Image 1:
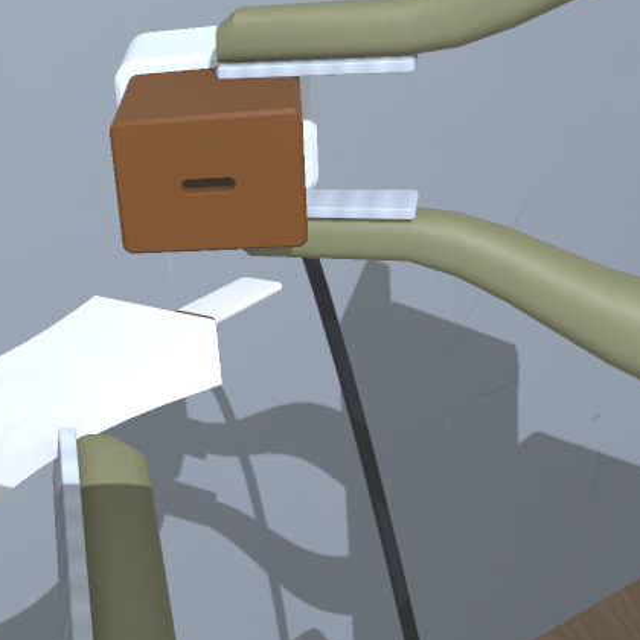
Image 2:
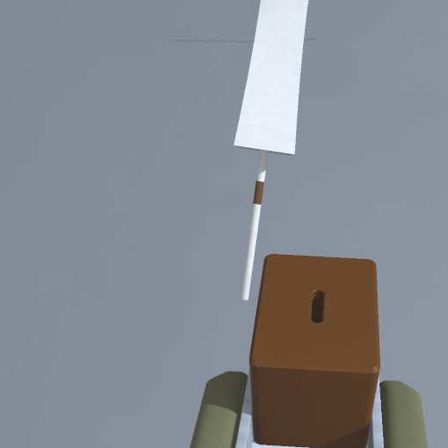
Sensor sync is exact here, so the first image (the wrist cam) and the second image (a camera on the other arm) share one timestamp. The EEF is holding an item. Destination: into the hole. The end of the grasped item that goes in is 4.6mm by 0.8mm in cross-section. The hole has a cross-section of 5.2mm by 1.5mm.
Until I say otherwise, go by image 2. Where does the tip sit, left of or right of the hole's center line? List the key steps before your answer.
Tip at (244, 295), hole at (317, 305)
Gap along the axis ≈ 5.9 mm
Pushed straight in, it lands at (246, 332)
Its miss has a component of 70.7 px left
Scale that way ≈ 8.8 px/mm
Offset = 70.7 / 8.8 = 8.0 mm
=> left
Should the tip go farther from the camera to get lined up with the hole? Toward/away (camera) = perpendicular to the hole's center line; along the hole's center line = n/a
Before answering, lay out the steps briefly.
Image 2: tip at (244, 295), hole at (317, 305)
Image 1: tip at (262, 283), hole at (208, 185)
Let g be the gap along the axis, d the offset away from image 2's camera, and s the offset to the right in image 2
s ≈ -8.0 mm
In image 2 it looks 0.7 mm out along the axis: 0.68 g + 0.73 d + 0.06 s = 0.7
In image 1 it looks 6.1 mm across the axis (right is positive): -0.96 d - 0.28 s = 6.1
Solving: g = 6.1 mm, d = -4.0 mm
=> yes
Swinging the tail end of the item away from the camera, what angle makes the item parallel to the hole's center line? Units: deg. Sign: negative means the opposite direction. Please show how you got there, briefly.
If it were straight, the item would be seen about 44° from end-on
It's seen about 78° from end-on
Its tail end leans 78 - 44 = 34° farther from the camera, so its tip points closer to the camera
=> -34
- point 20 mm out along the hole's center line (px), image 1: (195, 279)
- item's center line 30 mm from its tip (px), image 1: (28, 402)
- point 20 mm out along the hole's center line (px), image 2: (325, 162)
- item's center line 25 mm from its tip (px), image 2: (277, 50)
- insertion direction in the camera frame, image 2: [-0.03, 0.73, 0.68]
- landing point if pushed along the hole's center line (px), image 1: (262, 255)
